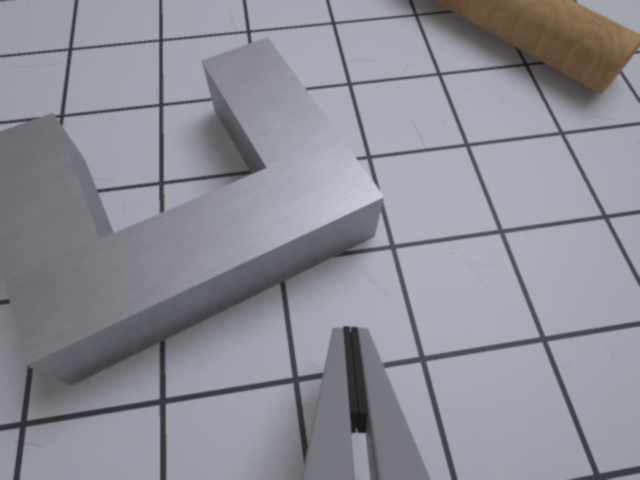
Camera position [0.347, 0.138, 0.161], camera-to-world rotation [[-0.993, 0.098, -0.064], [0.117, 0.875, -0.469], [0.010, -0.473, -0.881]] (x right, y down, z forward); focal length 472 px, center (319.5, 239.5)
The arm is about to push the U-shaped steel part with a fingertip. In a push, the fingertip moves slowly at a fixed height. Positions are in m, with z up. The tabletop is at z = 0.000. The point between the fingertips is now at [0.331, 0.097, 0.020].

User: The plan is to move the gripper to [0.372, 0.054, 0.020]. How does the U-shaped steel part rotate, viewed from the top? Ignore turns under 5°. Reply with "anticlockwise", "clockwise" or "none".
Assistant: none

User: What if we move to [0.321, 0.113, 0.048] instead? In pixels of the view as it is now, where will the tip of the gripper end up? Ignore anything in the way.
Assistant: [407, 363]
